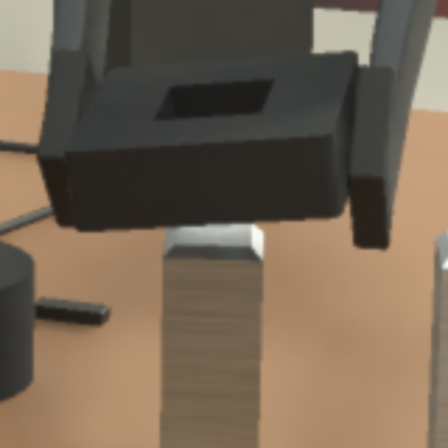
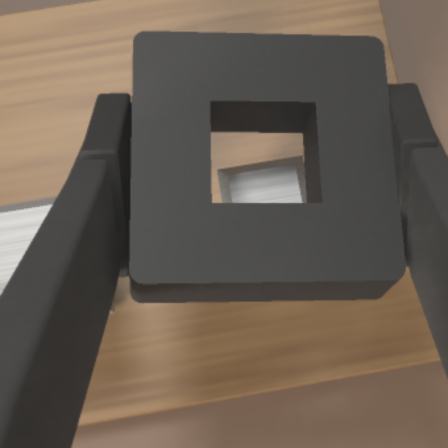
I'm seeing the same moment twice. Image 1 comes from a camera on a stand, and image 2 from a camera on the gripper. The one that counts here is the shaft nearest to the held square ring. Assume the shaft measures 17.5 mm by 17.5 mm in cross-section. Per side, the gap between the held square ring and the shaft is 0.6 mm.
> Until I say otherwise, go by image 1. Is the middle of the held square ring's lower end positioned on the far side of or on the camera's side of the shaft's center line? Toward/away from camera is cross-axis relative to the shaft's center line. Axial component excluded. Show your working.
Image 1: bottom at x=225, y=178, shaft at x=213, y=234
Image 2: bottom at x=255, y=179, shaft at x=267, y=202
Let g be the gap along the axis, d the offset away from image 1's camera, and s the offset to the right in image 1
s ≈ 1.8 mm
In image 1 it looks 9.7 mm out along the axis: 0.96 g + 0.29 d = 9.7
In image 2 it looks 4.2 mm out along the axis: 0.22 g - 0.96 d - 0.16 s = 4.2
Solving: g = 10.8 mm, d = -2.2 mm
Answer: camera's side
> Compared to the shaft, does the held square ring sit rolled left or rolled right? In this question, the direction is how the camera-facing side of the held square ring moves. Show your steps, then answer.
Across its bottom, its midline runs from x=98, y=186 to x=355, y=170
Matched to the shaft, that would run from x=95, y=192 to x=356, y=164
So it's rolled about 8° left
Answer: left
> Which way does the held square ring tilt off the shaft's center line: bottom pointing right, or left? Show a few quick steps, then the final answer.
Bottom at x=225, y=178
10 mm back along its center line: x=217, y=125
If it were straight, that would be at x=226, y=123
The difference has a component of 8.2 px left
At about 5.78 px/mm, that's 8.2 / 5.78 = 1.4 mm
Its top leans asin(1.4 / 10) = 8° that way, so its bottom points right
Answer: right
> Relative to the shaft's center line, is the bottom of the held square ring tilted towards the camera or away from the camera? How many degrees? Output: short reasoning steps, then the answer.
If it were straight, the held square ring would be seen about 74° from end-on
It's seen about 70° from end-on
Its top leans 74 - 70 = 4° towards the camera, so its bottom points away from the camera
Answer: away, 4°
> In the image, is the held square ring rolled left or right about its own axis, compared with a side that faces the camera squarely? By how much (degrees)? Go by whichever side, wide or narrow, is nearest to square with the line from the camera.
left, 11°
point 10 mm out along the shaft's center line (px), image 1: x=214, y=179
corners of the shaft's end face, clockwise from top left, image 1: x=176, y=222, x=252, y=224, x=252, y=246, x=174, y=244
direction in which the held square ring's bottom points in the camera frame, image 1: [0.16, 0.95, 0.27]
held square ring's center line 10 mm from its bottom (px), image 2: x=262, y=160
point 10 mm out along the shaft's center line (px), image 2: x=267, y=190
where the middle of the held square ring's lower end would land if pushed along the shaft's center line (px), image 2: x=256, y=192
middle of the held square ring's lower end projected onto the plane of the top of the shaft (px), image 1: x=223, y=238
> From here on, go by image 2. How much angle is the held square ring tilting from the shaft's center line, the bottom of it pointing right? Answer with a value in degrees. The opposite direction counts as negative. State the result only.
-7
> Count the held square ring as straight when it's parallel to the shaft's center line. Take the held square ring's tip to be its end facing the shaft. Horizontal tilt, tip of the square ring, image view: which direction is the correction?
Right
